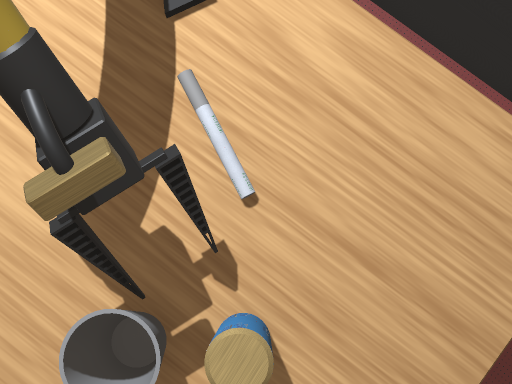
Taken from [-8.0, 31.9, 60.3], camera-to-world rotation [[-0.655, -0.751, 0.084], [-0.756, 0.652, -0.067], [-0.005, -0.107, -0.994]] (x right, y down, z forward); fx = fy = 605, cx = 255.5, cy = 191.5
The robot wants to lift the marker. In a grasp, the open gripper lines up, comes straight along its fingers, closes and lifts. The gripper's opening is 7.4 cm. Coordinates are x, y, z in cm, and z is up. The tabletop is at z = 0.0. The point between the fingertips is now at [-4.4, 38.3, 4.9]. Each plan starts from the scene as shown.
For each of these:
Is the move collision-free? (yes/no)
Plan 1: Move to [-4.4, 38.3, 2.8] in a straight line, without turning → yes
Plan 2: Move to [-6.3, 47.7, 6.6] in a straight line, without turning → no
